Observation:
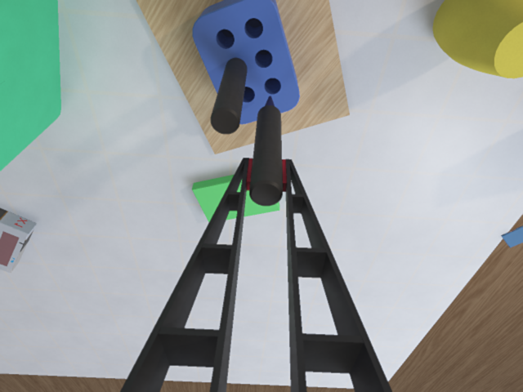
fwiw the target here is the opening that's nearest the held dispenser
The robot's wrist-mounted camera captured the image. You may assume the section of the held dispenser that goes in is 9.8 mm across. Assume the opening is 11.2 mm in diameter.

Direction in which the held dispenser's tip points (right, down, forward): [0.04, -0.64, 0.77]
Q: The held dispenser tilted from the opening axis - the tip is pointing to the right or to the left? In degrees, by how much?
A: Right, 1°
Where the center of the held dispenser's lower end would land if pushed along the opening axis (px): (270, 92)
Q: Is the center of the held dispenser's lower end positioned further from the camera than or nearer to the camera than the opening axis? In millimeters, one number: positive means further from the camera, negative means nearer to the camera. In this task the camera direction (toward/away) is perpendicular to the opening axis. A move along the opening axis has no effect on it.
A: 4.0
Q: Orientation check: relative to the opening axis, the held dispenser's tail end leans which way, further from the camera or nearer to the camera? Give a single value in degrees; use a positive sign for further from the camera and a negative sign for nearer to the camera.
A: -1
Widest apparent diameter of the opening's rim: 17 px
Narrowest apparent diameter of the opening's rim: 16 px
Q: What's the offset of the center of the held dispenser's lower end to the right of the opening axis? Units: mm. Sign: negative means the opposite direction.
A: -1.8
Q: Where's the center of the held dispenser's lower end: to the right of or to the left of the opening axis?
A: Left
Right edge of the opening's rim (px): (281, 85)
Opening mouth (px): (272, 86)
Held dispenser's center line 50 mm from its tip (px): (268, 135)
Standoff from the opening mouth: 8.3 mm
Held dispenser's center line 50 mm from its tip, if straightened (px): (270, 135)
